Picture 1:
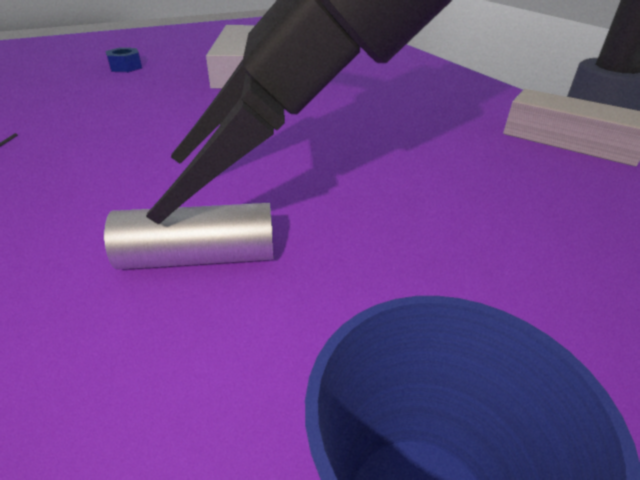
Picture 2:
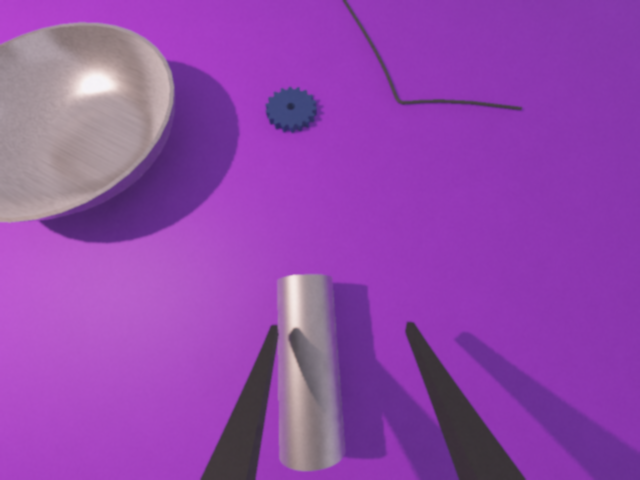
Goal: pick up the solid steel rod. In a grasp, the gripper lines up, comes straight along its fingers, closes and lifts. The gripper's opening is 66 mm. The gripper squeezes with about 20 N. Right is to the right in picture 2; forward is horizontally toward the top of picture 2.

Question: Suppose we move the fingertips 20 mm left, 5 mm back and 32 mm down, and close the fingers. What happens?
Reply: It's held firmly, and lifts cleanly.

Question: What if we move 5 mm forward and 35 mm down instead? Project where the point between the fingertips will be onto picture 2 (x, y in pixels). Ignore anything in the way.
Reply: (337, 317)

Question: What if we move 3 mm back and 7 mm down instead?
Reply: (341, 332)

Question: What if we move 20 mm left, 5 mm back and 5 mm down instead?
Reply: (304, 336)

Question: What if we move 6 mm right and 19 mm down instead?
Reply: (350, 326)
